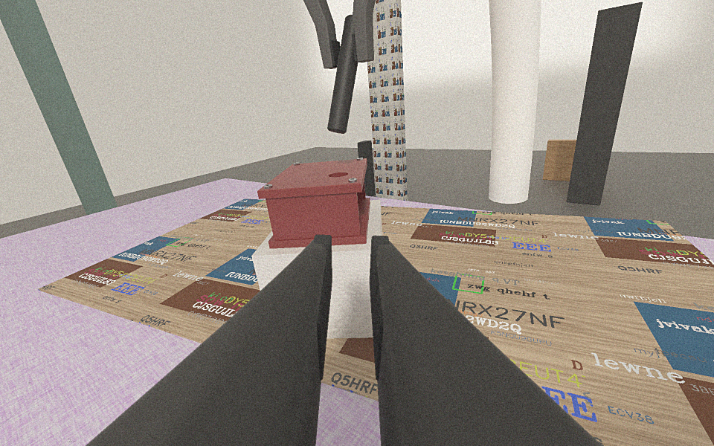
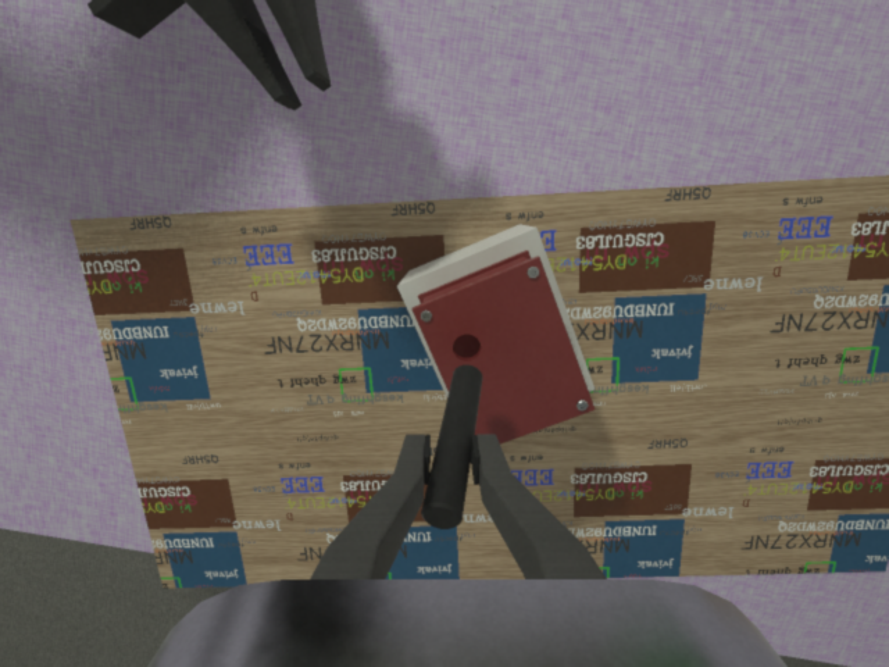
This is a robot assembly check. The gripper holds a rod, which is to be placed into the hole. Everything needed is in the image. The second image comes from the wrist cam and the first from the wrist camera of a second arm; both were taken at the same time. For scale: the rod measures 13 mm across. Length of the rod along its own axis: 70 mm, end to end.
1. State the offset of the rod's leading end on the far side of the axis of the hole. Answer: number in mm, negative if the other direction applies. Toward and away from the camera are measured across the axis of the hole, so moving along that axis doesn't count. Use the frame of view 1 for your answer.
3.3
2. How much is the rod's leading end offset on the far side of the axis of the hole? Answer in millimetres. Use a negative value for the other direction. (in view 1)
3.3
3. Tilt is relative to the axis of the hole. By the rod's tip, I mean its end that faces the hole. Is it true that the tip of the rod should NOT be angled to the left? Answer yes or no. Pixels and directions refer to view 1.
yes
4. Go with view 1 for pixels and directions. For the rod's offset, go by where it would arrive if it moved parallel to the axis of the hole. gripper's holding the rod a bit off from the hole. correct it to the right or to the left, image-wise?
to the left
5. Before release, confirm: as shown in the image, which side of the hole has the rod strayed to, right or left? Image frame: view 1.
Right
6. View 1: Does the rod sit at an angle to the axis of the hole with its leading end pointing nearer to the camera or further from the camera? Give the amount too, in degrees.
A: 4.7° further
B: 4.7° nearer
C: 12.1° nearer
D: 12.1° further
C
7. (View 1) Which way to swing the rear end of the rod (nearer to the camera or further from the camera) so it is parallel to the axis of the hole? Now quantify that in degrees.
nearer, 12.1°
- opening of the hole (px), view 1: (338, 174)
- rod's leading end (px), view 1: (336, 131)
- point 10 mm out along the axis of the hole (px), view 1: (336, 160)
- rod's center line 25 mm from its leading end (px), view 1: (342, 93)
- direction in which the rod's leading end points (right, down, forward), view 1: [-0.18, 0.97, 0.15]
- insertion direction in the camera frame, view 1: [0.09, 0.92, 0.37]
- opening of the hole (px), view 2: (466, 347)
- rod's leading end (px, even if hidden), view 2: (468, 375)
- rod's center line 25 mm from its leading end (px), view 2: (460, 415)
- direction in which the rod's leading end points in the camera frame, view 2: [0.16, -0.55, 0.82]
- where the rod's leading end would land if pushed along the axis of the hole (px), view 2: (466, 355)
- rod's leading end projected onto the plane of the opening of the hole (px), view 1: (341, 173)
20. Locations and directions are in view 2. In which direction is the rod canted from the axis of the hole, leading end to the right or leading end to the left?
right
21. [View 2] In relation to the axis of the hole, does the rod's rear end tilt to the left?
yes
